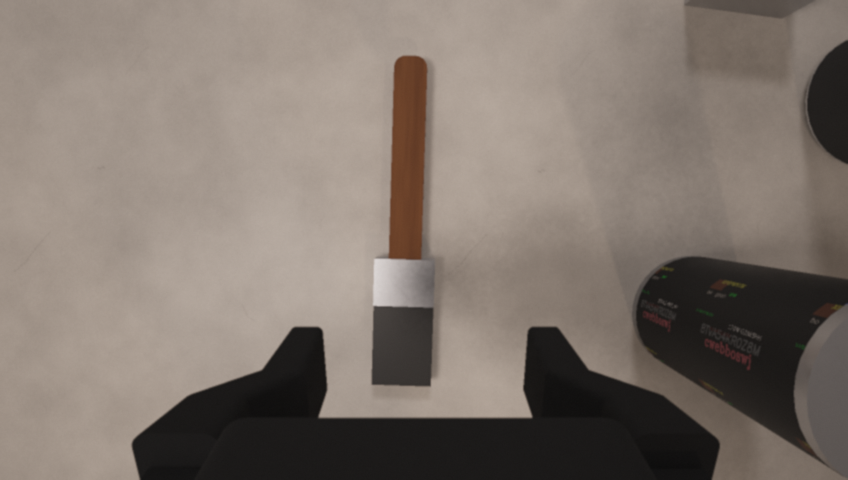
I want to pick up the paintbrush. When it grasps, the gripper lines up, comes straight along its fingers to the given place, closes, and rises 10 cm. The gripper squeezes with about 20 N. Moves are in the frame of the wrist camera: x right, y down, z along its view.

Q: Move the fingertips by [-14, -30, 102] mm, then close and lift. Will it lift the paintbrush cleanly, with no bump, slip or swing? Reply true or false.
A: false

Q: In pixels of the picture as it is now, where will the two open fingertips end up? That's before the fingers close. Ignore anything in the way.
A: [340, 253] and [455, 253]

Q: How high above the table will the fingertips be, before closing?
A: 22 mm

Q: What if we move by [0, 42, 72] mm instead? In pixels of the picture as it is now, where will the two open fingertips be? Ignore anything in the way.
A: [358, 410] and [490, 410]

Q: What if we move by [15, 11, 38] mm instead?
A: [385, 364] and [542, 364]

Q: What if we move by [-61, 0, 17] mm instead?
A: [157, 348] and [335, 348]

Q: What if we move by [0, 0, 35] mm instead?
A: [345, 337] and [505, 337]

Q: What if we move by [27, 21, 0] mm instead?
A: [413, 430] and [613, 430]

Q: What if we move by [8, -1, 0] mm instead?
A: [352, 358] and [552, 358]
